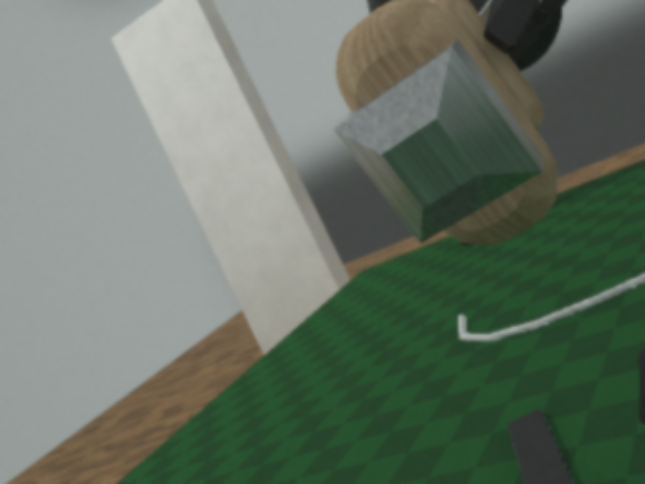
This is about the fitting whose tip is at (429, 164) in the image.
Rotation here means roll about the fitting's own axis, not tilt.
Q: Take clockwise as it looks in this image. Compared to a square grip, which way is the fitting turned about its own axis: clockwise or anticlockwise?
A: Clockwise

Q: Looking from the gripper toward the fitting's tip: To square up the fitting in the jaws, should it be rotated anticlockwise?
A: No
